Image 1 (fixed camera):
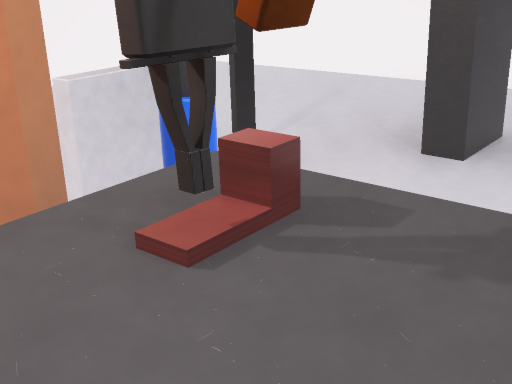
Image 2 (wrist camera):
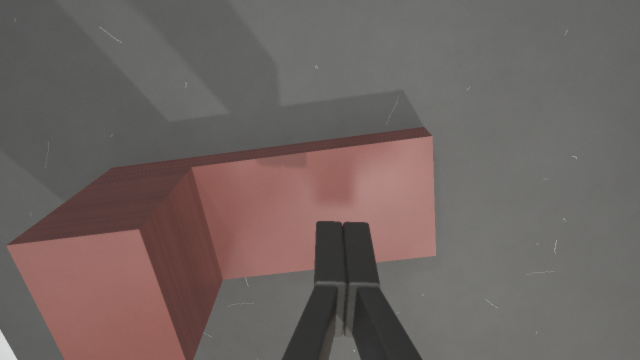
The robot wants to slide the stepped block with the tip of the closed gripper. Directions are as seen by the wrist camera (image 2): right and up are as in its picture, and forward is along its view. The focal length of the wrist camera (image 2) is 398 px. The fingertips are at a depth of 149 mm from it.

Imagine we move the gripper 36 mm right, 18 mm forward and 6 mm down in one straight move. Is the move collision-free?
Yes.

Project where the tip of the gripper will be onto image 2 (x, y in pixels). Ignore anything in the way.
[425, 253]

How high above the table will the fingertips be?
29 mm

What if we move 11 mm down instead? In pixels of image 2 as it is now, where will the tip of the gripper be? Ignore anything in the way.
[340, 276]

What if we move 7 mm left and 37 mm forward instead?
[322, 232]

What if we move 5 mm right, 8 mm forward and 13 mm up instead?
[353, 209]
